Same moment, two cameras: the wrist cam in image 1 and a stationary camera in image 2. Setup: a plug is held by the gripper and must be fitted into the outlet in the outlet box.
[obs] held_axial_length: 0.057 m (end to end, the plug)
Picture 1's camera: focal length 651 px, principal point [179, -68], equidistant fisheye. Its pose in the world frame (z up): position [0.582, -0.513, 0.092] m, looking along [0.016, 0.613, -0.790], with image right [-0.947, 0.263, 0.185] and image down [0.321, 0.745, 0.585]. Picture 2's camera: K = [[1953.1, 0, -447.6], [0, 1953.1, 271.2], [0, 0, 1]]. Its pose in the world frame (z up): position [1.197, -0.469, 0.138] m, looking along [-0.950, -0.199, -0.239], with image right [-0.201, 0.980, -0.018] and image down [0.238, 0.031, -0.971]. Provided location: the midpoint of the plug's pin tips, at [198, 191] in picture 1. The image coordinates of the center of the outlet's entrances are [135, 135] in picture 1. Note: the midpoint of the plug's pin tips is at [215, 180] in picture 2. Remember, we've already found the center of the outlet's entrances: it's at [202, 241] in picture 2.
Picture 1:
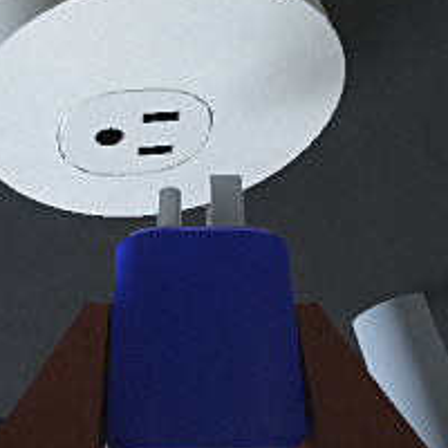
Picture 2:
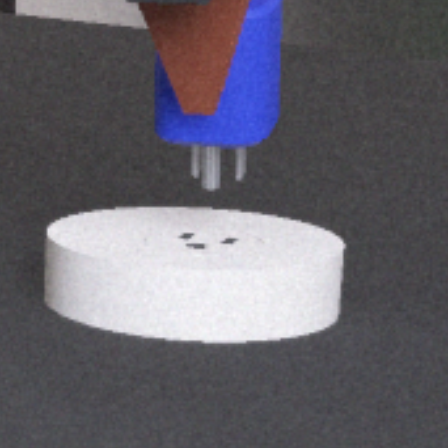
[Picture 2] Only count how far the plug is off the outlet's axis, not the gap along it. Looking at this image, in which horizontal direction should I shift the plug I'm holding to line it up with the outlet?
To the left.

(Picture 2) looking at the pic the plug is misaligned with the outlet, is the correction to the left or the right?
to the left

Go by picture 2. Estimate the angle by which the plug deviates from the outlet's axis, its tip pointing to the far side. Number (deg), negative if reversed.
10

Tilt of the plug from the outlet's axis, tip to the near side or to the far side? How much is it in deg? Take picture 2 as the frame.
10 degrees to the far side

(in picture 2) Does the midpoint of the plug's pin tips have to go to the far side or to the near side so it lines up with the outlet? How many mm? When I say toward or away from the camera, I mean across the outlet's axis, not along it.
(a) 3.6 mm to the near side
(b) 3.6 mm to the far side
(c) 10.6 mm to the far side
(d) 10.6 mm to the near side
d

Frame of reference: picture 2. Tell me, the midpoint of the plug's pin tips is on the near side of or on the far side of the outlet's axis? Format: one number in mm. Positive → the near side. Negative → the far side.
-10.6

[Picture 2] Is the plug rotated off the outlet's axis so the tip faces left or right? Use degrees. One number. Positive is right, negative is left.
2

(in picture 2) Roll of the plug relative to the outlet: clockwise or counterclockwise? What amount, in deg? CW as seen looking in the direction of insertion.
4 degrees counterclockwise

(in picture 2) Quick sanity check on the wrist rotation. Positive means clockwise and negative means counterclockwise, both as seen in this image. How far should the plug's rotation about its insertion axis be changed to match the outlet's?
4°
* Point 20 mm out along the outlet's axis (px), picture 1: [149, 212]
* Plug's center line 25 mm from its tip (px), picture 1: [200, 299]
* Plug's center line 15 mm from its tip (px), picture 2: [216, 133]
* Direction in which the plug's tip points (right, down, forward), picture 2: [0.11, 0.92, 0.39]
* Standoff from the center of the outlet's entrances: 16.4 mm
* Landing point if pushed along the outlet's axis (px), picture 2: [211, 234]
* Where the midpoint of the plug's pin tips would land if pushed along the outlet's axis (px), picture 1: [183, 131]
